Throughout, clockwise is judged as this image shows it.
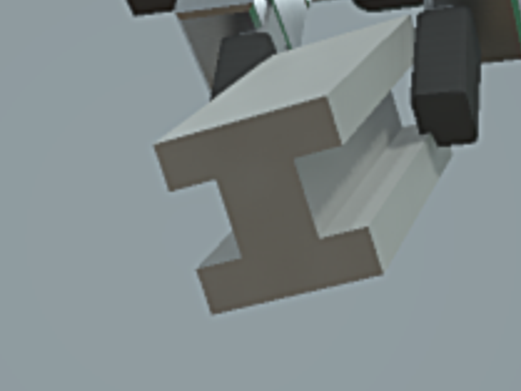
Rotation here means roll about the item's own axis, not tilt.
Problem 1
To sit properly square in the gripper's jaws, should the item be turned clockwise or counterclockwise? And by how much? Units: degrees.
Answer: clockwise, 9°
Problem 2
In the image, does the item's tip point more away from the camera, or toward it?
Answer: toward
